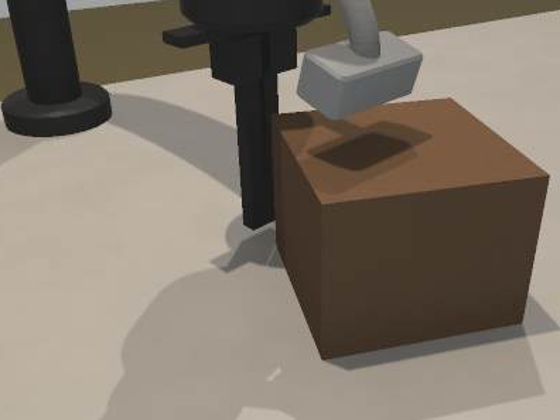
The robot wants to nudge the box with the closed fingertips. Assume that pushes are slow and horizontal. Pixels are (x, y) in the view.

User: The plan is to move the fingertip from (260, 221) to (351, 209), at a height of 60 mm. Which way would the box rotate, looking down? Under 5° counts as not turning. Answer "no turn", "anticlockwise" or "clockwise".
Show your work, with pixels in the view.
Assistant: In the view, it goes mostly right.
The center of mass is at (392, 215). Projected to the push's height, it's at (394, 187).
The push's line passes below the center of mass.
Pushing right, below the center of mass, turns it counterclockwise.
Answer: anticlockwise
